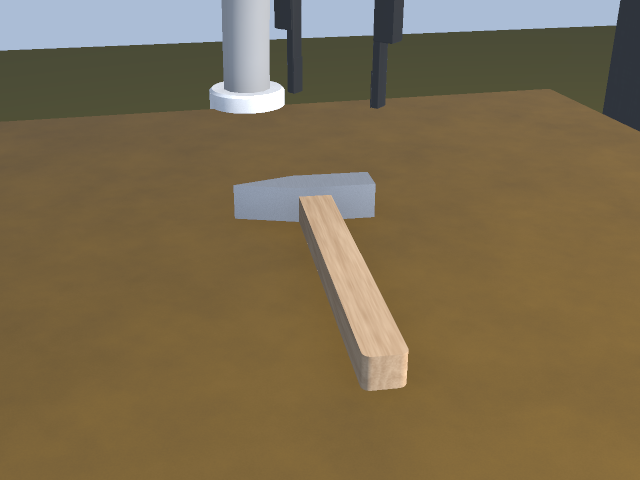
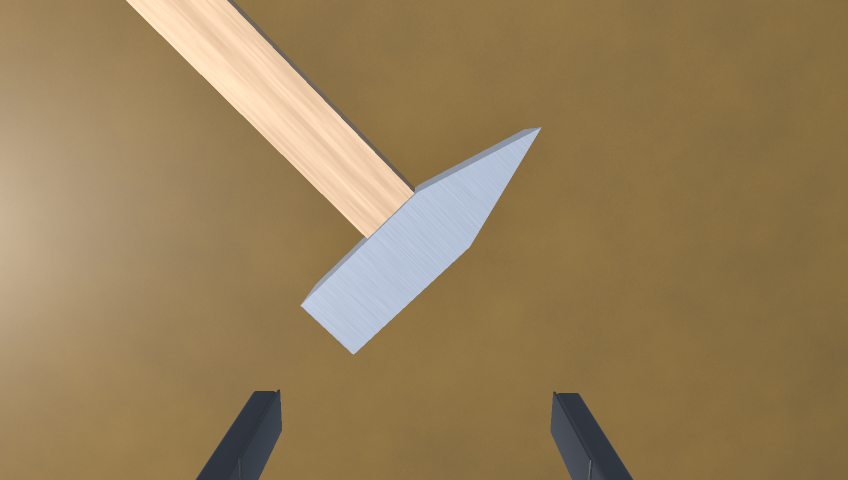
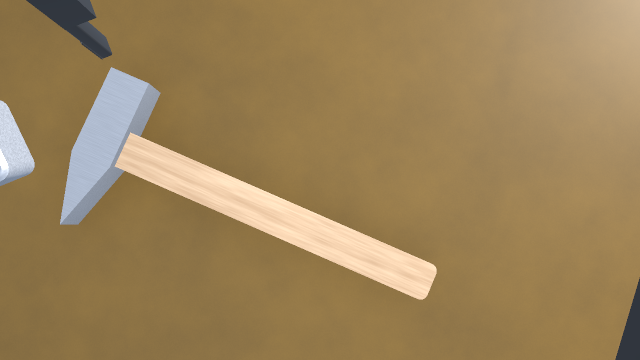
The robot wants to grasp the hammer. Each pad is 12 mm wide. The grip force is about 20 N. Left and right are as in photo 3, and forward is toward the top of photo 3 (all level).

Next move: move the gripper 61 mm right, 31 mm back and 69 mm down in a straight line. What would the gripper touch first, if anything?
The hammer
